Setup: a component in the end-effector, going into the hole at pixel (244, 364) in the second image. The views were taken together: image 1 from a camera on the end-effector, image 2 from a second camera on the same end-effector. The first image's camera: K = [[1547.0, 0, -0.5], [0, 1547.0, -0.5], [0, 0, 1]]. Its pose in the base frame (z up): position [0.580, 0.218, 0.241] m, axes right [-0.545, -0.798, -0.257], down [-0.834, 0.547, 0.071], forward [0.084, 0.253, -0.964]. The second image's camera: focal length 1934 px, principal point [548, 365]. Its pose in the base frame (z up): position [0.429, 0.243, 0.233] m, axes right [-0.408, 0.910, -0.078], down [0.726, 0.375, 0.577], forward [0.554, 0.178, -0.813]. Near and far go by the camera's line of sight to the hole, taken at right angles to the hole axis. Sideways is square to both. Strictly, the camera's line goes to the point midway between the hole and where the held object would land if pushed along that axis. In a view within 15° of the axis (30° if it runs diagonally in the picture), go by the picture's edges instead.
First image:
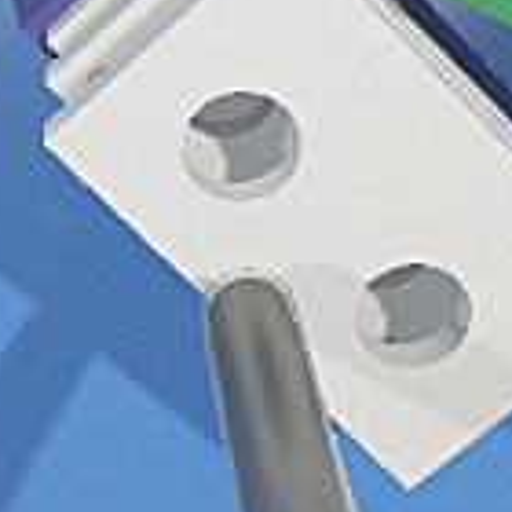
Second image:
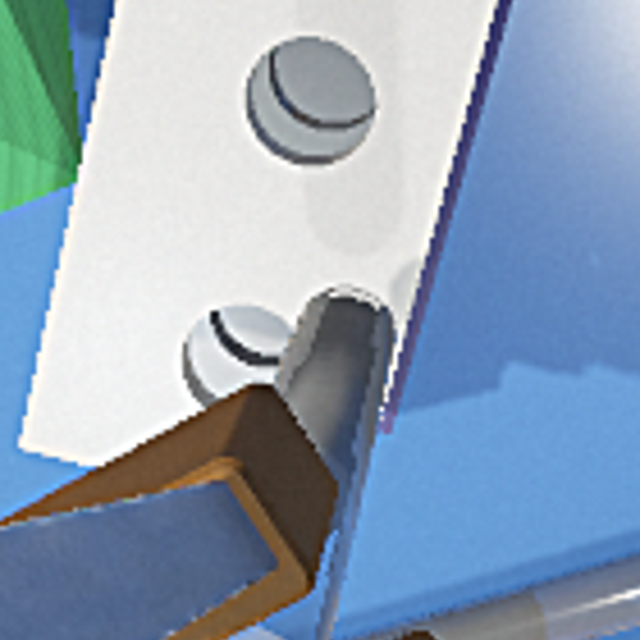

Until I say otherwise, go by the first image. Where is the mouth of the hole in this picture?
[241, 147]
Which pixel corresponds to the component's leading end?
[247, 306]
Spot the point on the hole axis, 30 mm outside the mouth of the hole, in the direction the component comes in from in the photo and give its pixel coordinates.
[273, 263]
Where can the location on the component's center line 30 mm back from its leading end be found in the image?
[282, 457]
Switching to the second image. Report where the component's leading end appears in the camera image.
[347, 332]
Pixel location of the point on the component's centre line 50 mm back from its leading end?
[291, 510]
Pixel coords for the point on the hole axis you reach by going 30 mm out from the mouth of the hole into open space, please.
[201, 458]
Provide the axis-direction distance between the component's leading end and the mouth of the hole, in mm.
12 mm
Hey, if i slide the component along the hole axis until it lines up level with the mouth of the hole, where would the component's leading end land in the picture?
[356, 302]
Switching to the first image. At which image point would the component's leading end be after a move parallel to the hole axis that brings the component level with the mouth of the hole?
[236, 260]
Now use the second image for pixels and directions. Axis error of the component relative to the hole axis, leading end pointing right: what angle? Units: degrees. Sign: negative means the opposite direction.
0.0
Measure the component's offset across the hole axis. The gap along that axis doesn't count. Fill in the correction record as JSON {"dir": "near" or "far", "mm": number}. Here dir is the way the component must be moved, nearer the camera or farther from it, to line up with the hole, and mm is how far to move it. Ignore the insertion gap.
{"dir": "far", "mm": 12}
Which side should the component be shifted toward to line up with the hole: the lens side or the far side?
the far side
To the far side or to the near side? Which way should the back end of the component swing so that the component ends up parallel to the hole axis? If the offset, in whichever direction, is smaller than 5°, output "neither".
neither
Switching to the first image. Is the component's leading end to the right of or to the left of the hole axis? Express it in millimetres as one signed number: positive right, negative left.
-4
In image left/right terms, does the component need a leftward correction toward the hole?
No
